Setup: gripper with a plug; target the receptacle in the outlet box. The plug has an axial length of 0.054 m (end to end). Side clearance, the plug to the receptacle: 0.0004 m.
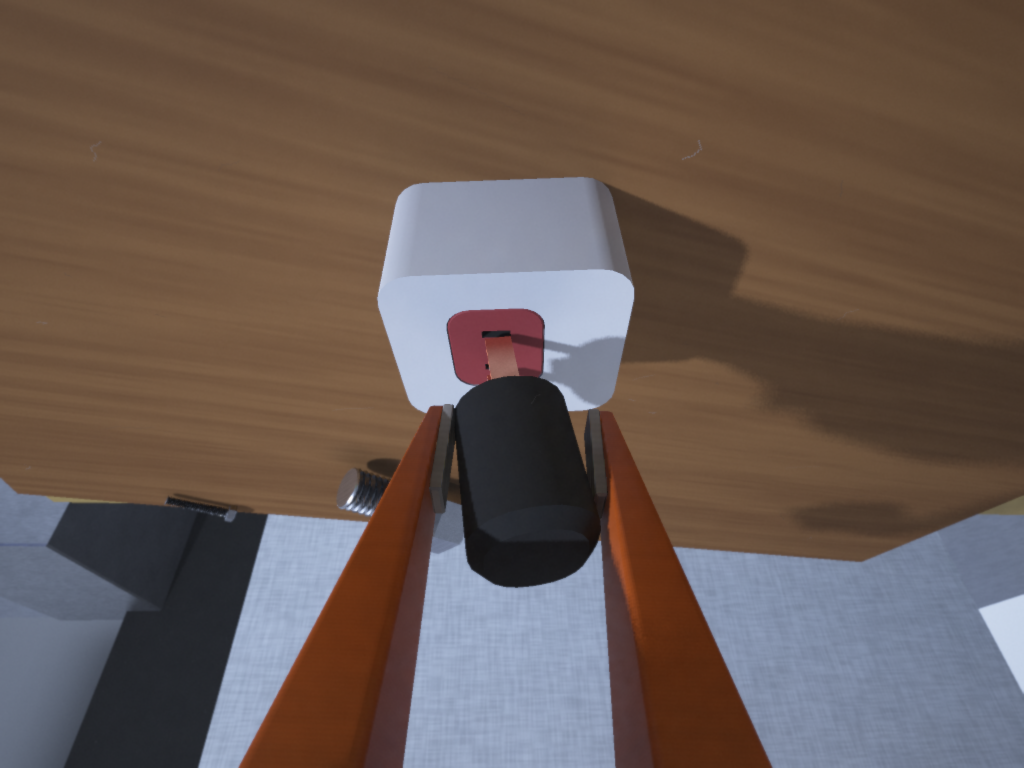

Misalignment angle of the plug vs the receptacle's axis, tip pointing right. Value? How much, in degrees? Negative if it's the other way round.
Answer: -7.1
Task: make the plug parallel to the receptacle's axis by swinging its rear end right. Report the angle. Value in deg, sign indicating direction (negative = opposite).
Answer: -7.1
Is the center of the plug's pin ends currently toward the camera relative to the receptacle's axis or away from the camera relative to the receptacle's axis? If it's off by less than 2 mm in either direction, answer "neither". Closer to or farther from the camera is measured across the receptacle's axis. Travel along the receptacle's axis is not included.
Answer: neither
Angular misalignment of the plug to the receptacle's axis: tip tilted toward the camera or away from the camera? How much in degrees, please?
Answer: 6.8° away
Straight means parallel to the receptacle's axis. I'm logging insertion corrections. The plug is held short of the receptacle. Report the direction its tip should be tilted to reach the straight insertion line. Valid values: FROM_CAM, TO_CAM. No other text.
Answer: TO_CAM
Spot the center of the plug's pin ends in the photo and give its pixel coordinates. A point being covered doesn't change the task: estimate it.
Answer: [498, 357]
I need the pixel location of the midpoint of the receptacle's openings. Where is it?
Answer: [497, 350]
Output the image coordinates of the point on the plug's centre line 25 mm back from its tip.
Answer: [512, 434]
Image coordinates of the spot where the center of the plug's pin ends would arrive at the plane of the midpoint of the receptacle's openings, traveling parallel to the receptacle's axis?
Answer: [498, 350]
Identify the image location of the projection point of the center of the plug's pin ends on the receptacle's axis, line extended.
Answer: [497, 357]
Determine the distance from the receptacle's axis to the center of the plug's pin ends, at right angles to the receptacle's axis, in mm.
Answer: 0.2
